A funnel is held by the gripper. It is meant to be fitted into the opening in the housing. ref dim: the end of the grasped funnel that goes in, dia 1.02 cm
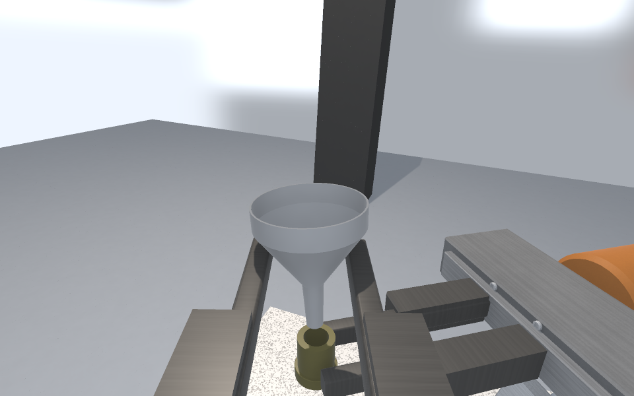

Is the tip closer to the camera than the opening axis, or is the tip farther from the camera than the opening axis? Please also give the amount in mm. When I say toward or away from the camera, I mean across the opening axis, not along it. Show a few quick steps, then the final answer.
Tip at (314, 323), opening at (316, 336)
Gap along the axis ≈ 6.8 mm
Pushed straight in, it lands at (314, 333)
Its miss has a component of 2.8 px farther from the camera
Scale that way ≈ 1.51 px/mm
Offset = 2.8 / 1.51 = 1.9 mm
Answer: 1.9 mm farther
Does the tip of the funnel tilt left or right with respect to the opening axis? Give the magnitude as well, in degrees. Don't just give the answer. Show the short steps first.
Tip at (314, 323)
50 mm back along its center line: (310, 231)
If it were straight, that would be at (315, 233)
The difference has a component of 4.9 px left
At about 2.29 px/mm, that's 4.9 / 2.29 = 2.1 mm
Its rear end leans asin(2.1 / 50) = 2° that way, so its tip points right
Answer: 2° right
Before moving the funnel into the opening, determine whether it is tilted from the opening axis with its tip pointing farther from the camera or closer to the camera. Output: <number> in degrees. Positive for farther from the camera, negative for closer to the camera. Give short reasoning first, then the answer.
If it were straight, the funnel would be seen about 47° from end-on
It's seen about 49° from end-on
Its rear end leans 49 - 47 = 2° farther from the camera, so its tip points closer to the camera
Answer: -2
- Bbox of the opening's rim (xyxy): [303, 327, 328, 346]
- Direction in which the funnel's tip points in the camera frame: [0.04, 0.93, 0.37]
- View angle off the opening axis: 46°
